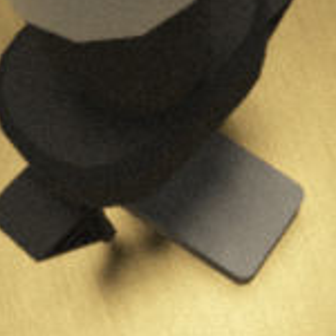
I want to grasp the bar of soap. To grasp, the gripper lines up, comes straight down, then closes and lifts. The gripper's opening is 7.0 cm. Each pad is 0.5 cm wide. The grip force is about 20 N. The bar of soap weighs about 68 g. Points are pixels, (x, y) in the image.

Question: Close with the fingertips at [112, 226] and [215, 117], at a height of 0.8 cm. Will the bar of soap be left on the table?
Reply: No
